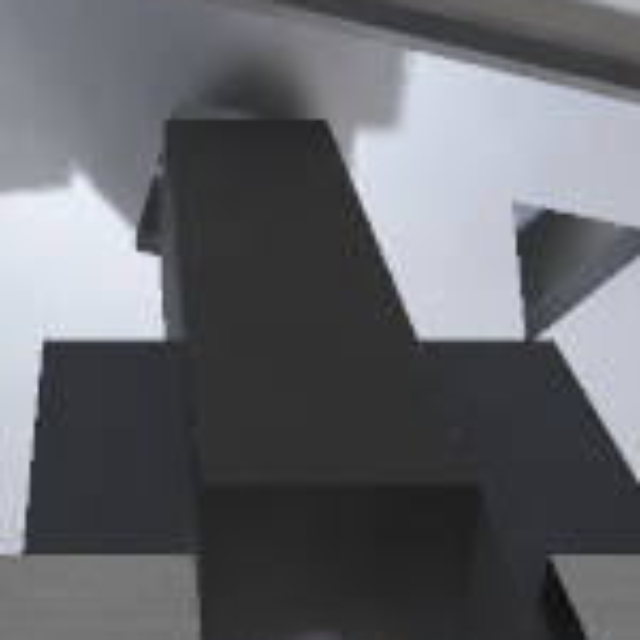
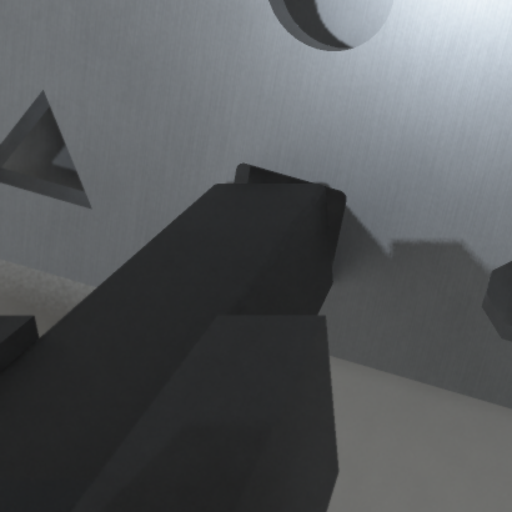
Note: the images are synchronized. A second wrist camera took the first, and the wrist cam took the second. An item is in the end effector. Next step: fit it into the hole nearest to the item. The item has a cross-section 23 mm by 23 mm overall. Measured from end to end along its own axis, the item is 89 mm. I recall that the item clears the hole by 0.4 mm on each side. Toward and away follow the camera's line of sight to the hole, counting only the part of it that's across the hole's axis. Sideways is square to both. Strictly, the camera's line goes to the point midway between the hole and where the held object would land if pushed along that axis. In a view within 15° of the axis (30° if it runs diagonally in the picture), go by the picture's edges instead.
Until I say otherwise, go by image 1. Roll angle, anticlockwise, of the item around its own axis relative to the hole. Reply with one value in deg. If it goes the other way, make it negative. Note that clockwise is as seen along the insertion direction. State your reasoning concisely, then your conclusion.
Across its tip, its midline runs from (160, 198) to (323, 198)
Matched to the hole, that would run from (163, 178) to (319, 217)
So it's rolled about 15° anticlockwise
Final answer: 15
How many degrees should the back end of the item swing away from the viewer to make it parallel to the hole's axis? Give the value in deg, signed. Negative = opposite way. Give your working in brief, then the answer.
Tip at (242, 198)
50 mm back along its center line: (279, 369)
If it were straight, that would be at (323, 392)
The difference has a component of 36.1 px toward the viewer
At about 7.37 px/mm, that's 36.1 / 7.37 = 4.9 mm
Its back end leans asin(4.9 / 50) = 6° that way, so its tip points away from the viewer
Final answer: 6
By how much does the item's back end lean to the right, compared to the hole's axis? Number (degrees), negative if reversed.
-4
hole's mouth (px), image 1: (232, 193)
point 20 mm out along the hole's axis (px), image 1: (259, 258)
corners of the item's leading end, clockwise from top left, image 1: (162, 118), (330, 118), (317, 272), (159, 272)
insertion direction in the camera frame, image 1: [-0.10, -0.57, 0.81]
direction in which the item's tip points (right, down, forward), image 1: [0.00, -0.52, 0.85]
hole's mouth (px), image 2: (282, 229)
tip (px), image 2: (273, 236)
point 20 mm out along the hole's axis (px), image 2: (241, 262)
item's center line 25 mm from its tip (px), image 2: (233, 289)
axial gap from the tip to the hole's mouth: 2.9 mm
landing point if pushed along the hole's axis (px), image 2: (279, 232)
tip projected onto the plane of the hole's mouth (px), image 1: (238, 189)
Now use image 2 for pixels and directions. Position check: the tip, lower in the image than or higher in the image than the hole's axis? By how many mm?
0.6 mm lower
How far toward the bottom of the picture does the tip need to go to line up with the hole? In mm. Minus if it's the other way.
-0.6
